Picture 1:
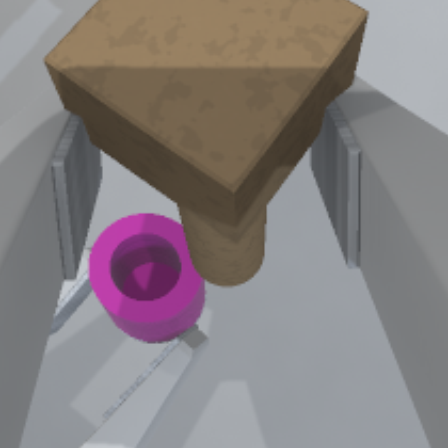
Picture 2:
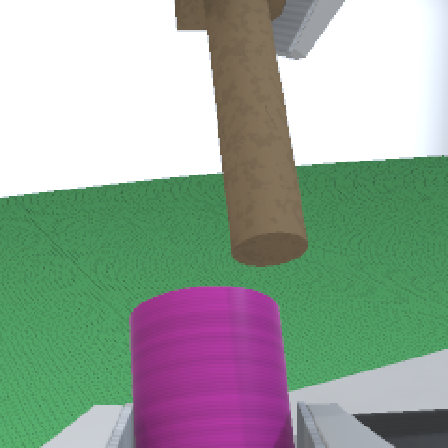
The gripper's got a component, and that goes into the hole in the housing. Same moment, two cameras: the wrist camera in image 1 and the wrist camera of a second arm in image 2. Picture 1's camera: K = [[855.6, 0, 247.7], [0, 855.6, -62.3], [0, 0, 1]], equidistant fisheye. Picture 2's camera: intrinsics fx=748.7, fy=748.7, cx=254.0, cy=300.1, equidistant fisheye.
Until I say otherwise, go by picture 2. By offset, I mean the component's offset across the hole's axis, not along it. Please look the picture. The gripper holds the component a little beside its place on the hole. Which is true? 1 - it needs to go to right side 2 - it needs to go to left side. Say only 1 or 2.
2
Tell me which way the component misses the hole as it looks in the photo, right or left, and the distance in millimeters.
Right, 14 millimeters
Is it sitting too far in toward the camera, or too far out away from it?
Too far out away from it
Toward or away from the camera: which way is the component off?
Away from the camera
